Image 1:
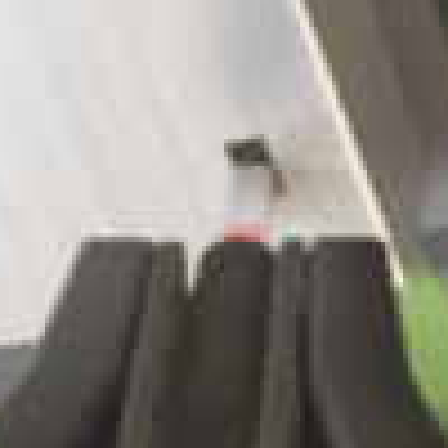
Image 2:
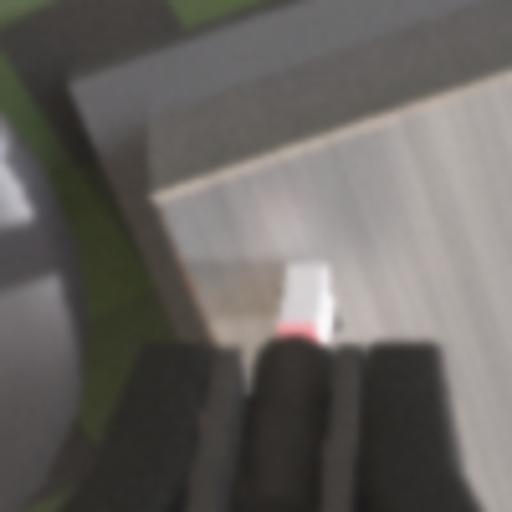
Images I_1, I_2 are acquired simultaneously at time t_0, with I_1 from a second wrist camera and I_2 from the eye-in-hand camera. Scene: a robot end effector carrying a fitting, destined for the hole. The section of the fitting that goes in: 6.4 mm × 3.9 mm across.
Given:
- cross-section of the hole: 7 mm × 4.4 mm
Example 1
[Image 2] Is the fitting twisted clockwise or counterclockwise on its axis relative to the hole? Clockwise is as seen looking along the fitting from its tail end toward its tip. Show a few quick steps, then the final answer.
Across its tip, its midline runs from (290, 290) to (328, 289)
Matched to the hole, that would run from (291, 294) to (327, 285)
So it's rolled about 16° clockwise
=> clockwise
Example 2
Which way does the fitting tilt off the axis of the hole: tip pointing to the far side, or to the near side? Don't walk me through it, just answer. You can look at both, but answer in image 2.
near side
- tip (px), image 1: (253, 192)
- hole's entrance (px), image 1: (254, 168)
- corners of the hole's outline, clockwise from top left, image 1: (221, 143), (263, 136), (286, 193), (245, 200)
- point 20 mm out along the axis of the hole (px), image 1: (206, 291)
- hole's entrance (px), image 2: (309, 308)
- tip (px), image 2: (309, 289)
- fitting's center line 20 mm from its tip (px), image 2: (295, 405)
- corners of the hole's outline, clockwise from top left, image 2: (277, 287), (319, 272), (341, 329), (300, 343)
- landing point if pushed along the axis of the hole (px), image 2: (309, 287)
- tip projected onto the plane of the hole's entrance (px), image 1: (255, 188)
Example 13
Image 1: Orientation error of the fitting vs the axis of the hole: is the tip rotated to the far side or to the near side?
far side
